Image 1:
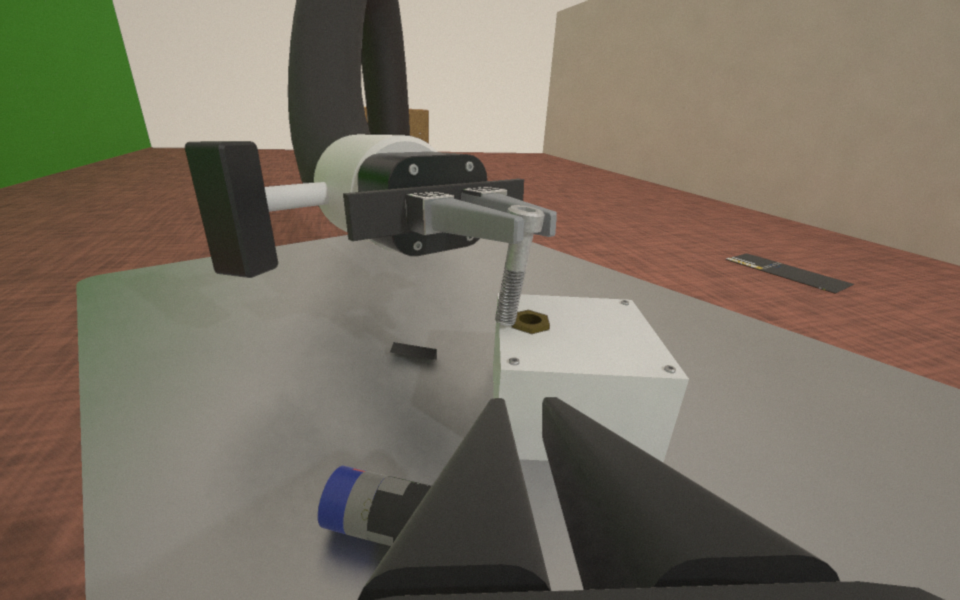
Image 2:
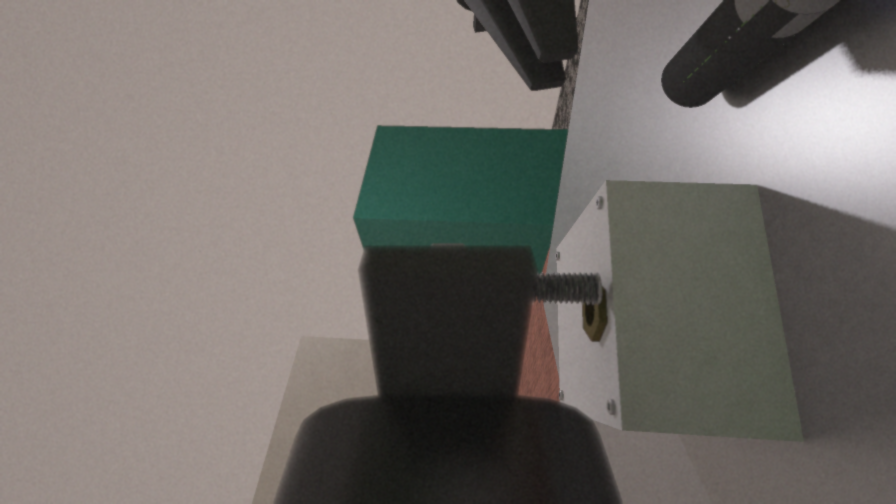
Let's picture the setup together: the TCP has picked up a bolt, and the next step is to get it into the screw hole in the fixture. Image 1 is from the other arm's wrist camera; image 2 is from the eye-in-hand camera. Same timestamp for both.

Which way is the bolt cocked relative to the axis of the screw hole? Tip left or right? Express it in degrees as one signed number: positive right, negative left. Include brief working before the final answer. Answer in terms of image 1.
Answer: Tip at (504, 320)
50 mm back along its center line: (525, 216)
If it were straight, that would be at (513, 215)
The difference has a component of 12.2 px right
At about 2.4 px/mm, that's 12.2 / 2.4 = 5.1 mm
Its back end leans asin(5.1 / 50) = 6° that way, so its tip points left
Answer: -6
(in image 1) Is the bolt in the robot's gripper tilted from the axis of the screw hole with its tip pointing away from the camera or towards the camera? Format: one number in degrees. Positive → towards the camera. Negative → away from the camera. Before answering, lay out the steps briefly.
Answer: If it were straight, the bolt would be seen about 62° from end-on
It's seen about 63° from end-on
Its back end leans 63 - 62 = 1° away from the camera, so its tip points towards the camera
Answer: 1
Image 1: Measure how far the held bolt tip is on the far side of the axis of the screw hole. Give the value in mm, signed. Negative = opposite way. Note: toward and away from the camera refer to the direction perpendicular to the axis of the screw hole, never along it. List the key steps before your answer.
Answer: Image 1: tip at (504, 320), screw hole at (530, 318)
Image 2: tip at (598, 288), screw hole at (589, 309)
Let g be the gap along the axis, d the offset away from image 1's camera, and s the offset to the right in image 1
s ≈ -11.8 mm
In image 1 it looks -2.2 mm out along the axis: 0.89 g + 0.45 d + 0.01 s = -2.2
In image 2 it looks -6.5 mm across the axis (down is positive): 1.0 d + 0.06 s = -6.5
Solving: g = 0.6 mm, d = -5.8 mm
Answer: -5.8
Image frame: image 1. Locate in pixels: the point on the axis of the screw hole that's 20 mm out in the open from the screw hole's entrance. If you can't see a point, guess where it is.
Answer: (534, 280)
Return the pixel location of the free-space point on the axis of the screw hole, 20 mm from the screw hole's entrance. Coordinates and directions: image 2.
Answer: (528, 306)
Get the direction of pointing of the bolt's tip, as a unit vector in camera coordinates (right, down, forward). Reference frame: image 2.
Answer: [0.99, 0.00, -0.15]
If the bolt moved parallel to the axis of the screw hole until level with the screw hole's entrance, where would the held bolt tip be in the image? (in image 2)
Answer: (600, 288)
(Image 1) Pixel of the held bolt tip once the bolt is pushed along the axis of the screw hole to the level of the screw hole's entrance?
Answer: (504, 322)
